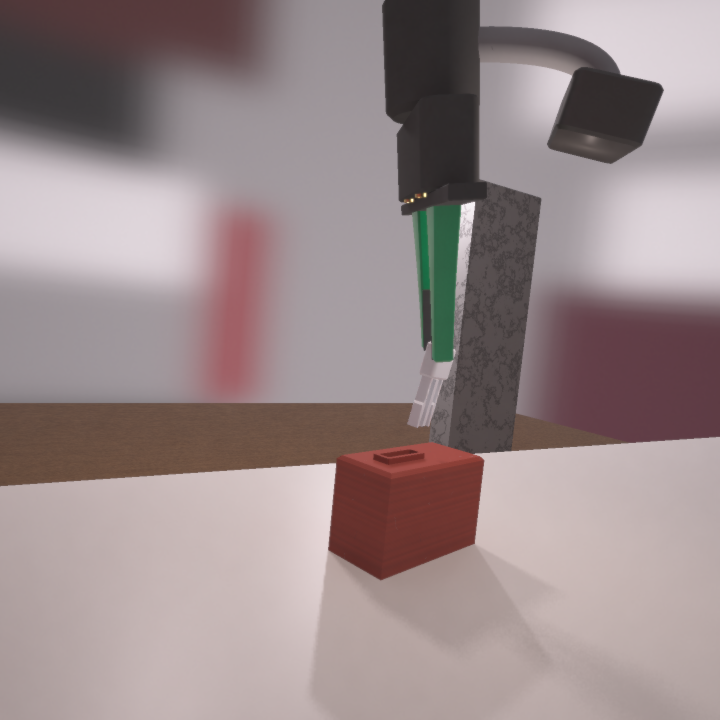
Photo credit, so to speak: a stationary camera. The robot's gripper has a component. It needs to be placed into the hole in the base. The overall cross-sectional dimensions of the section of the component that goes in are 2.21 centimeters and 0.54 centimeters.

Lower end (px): (418, 425)
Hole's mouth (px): (399, 453)
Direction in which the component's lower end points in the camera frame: [-0.29, 0.96, 0.06]
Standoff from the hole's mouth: 1.3 cm
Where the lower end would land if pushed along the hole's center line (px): (415, 450)
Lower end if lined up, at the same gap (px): (402, 427)
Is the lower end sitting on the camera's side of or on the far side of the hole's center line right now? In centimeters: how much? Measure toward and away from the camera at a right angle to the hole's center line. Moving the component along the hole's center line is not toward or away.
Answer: Far side, 1.1 cm
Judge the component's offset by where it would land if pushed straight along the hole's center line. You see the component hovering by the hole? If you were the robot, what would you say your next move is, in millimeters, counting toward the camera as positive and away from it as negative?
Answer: +11 mm
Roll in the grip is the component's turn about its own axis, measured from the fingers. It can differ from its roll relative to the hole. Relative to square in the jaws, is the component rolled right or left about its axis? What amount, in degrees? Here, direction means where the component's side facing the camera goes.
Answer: Left, 32 degrees
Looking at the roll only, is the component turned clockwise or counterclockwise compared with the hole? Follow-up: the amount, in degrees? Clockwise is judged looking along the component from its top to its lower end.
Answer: Counterclockwise, 20 degrees
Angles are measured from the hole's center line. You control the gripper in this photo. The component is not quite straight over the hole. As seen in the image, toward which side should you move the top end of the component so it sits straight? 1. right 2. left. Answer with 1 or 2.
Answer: 2
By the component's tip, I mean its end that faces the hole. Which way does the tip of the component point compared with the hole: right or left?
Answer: Left
